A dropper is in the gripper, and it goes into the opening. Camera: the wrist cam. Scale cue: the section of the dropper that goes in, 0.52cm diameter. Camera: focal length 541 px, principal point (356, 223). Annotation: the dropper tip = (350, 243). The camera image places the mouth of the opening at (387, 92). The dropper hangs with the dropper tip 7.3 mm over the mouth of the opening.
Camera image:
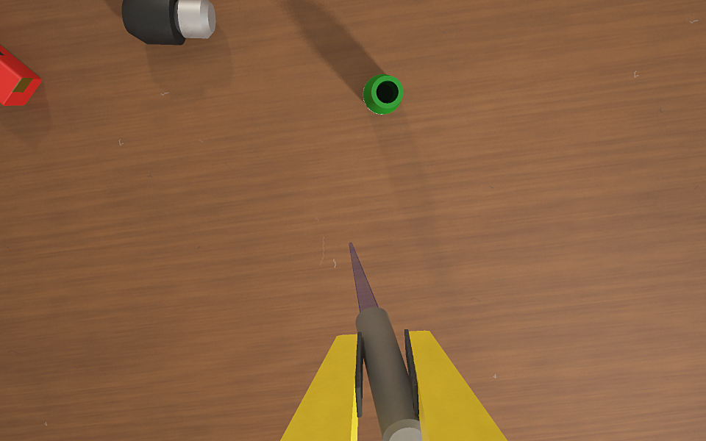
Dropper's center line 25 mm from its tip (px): (363, 289)
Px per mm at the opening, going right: 3.4
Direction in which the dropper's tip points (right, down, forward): [-0.14, -0.44, 0.89]
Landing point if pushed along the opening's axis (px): (351, 237)
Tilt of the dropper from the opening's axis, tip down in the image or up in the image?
Up
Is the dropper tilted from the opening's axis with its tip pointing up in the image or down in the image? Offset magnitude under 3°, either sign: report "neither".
Up
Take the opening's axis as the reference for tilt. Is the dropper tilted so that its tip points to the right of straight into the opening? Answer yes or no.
no
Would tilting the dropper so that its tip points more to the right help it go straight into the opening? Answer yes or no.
yes
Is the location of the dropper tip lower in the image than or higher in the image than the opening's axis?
Lower
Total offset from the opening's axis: 46 mm
